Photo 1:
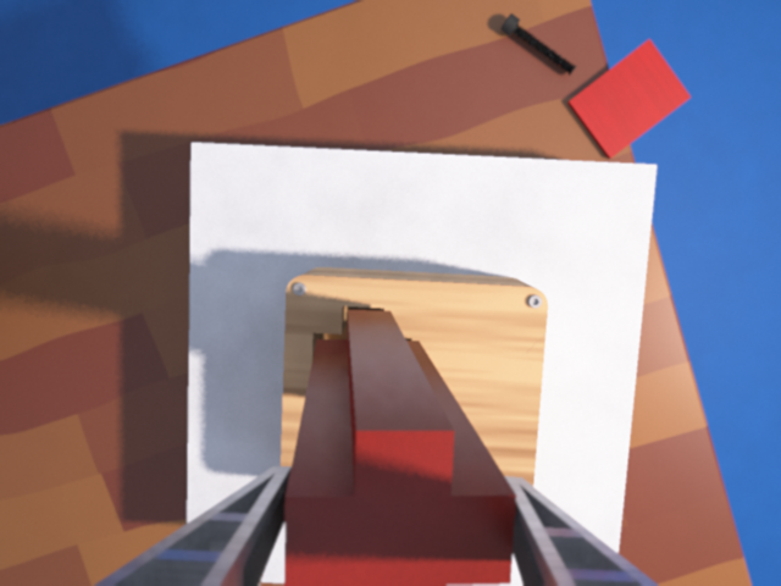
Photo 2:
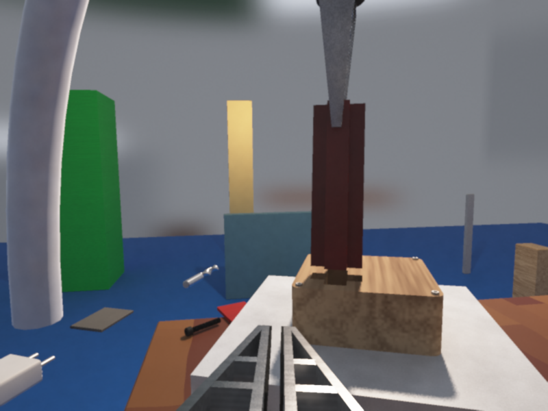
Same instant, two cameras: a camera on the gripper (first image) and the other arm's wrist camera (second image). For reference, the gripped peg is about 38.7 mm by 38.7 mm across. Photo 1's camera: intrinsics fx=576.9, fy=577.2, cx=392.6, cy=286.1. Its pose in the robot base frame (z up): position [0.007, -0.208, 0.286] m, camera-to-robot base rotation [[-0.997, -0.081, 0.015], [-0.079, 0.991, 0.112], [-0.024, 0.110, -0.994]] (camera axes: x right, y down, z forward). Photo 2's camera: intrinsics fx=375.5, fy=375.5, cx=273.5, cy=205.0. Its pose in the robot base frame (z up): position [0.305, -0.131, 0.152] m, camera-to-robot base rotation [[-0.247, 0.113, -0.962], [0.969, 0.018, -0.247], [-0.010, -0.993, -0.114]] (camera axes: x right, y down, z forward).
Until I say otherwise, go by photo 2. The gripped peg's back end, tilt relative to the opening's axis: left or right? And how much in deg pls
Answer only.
1 deg right
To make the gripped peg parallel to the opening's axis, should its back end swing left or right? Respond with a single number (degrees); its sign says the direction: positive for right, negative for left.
-1
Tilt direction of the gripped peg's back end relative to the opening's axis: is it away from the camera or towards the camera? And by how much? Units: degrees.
6 deg away
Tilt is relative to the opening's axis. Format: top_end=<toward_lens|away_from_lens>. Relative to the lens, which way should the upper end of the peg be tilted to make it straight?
top_end=toward_lens
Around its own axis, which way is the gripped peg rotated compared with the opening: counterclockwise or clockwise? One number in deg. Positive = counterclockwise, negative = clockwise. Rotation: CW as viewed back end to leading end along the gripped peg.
1
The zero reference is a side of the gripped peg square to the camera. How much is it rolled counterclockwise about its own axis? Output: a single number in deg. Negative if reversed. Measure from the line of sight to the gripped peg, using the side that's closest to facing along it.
-2
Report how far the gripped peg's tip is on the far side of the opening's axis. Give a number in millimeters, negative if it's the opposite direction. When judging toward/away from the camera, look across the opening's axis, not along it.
3
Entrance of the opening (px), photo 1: (361, 355)
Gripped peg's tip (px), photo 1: (367, 360)
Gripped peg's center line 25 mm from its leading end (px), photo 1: (371, 379)
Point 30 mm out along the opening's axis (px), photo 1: (354, 376)
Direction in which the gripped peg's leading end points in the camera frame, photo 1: [-0.09, -0.12, 0.99]
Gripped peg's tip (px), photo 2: (336, 265)
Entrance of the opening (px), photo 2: (336, 277)
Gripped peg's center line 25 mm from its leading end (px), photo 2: (337, 233)
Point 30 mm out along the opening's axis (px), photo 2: (336, 238)
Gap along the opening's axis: 8 mm
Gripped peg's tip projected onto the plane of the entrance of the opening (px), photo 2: (336, 275)
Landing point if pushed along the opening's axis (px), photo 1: (369, 355)
